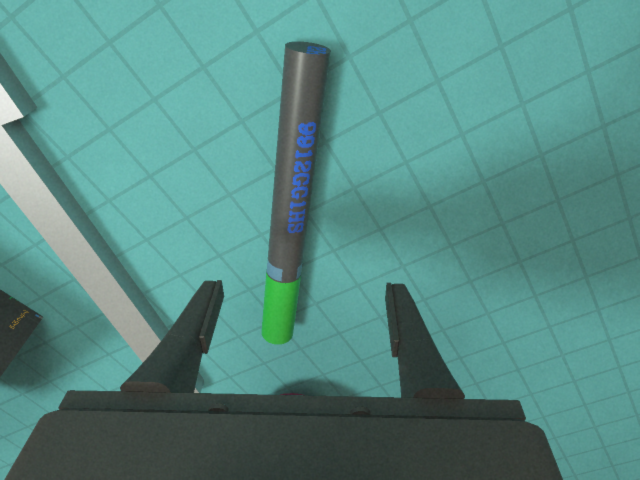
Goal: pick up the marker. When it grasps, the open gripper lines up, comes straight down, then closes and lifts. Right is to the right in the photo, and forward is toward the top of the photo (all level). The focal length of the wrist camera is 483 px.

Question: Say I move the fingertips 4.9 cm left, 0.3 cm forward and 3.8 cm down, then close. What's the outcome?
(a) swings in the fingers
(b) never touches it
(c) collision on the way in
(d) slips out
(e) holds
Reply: b

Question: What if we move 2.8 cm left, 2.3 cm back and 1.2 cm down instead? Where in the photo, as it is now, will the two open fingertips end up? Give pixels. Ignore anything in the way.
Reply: (166, 311) and (308, 314)

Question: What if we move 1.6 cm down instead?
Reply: (231, 260) and (382, 262)

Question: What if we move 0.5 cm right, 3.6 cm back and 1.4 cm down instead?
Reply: (250, 331) and (387, 334)

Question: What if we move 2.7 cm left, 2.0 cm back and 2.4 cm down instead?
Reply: (176, 285) and (312, 287)
